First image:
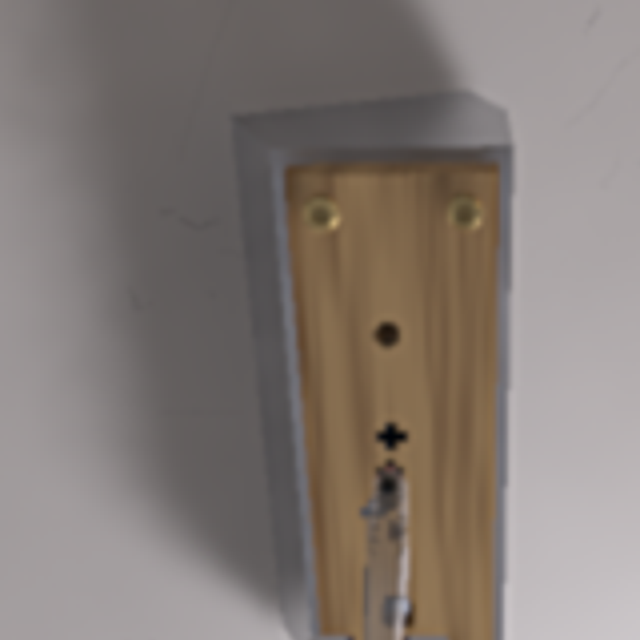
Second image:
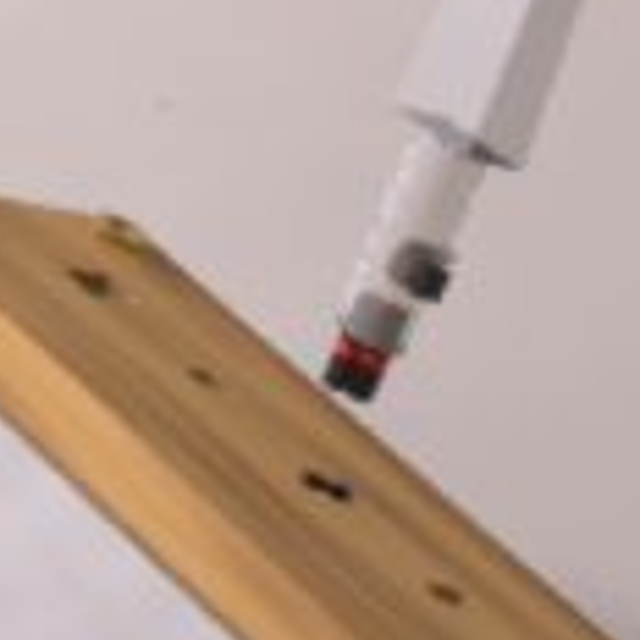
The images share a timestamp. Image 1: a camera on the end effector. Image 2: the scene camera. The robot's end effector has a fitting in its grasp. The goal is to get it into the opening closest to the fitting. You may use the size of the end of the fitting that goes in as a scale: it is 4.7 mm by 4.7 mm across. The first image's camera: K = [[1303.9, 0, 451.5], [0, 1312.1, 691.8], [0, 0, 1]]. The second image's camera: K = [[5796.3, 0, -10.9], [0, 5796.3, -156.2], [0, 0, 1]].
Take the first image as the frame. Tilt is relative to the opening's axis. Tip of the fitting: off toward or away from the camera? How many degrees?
Toward, 1.6°

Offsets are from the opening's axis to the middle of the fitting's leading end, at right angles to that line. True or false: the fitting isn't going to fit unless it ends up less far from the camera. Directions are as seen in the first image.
True
